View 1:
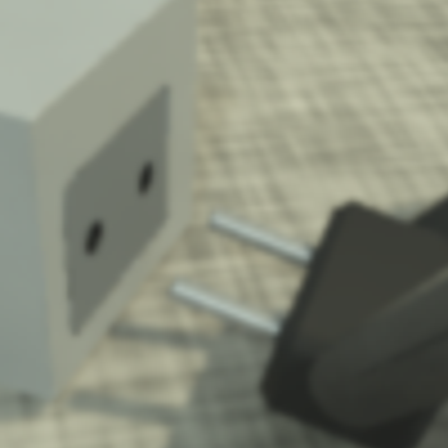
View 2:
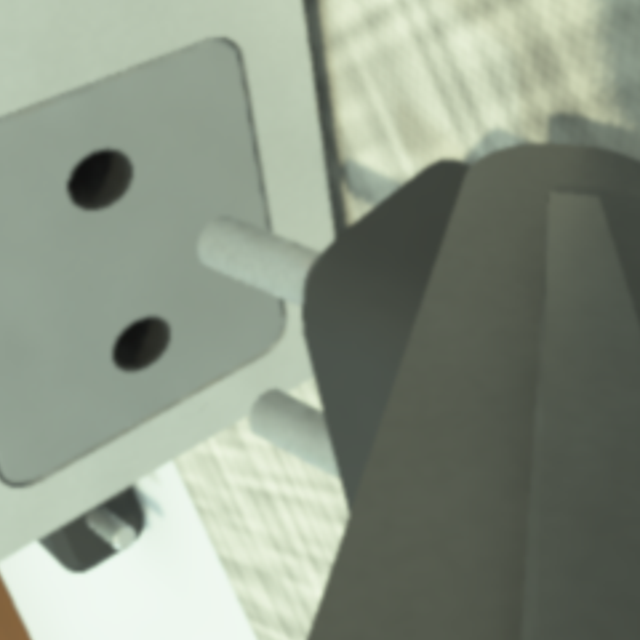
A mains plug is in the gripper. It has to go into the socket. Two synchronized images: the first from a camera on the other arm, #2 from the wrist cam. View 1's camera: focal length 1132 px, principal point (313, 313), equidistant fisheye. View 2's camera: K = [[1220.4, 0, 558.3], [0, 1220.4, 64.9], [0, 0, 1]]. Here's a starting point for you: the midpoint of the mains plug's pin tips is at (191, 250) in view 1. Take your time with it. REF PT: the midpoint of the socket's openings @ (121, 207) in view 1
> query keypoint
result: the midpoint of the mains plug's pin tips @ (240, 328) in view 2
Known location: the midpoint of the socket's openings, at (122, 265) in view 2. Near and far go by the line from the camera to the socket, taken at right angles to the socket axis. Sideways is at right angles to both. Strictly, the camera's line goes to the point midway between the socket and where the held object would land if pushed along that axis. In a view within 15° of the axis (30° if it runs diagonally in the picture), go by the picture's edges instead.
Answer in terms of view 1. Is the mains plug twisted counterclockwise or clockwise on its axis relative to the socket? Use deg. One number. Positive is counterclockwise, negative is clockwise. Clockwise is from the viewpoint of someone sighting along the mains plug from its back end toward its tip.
2
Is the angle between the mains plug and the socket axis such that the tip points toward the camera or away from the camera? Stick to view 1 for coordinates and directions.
toward
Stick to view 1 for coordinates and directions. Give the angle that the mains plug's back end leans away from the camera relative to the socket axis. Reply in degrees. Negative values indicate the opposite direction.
12
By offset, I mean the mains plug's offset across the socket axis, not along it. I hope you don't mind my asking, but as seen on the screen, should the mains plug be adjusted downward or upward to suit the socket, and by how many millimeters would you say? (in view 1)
Upward, 3.9 mm
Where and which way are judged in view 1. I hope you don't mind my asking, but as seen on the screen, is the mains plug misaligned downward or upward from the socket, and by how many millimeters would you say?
Downward, 3.9 mm
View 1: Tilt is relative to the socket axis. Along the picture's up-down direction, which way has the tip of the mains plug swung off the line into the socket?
Upward
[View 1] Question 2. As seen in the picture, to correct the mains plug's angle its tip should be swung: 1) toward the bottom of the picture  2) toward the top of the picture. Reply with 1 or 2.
1
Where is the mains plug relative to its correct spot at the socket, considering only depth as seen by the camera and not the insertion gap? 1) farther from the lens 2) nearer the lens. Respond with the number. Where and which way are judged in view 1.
1
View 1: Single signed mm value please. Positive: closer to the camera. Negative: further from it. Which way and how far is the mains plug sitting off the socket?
-1.6
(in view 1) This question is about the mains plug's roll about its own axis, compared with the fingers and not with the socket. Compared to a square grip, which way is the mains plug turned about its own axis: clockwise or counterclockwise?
counterclockwise
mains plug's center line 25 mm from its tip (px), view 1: (334, 308)
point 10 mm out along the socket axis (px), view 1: (175, 221)
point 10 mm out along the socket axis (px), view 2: (175, 320)
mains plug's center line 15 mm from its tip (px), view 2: (369, 388)
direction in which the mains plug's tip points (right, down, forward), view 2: [-0.82, -0.20, 0.53]
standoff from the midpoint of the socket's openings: 13.5 mm
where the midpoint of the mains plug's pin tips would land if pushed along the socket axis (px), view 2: (165, 256)
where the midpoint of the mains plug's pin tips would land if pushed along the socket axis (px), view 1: (118, 230)
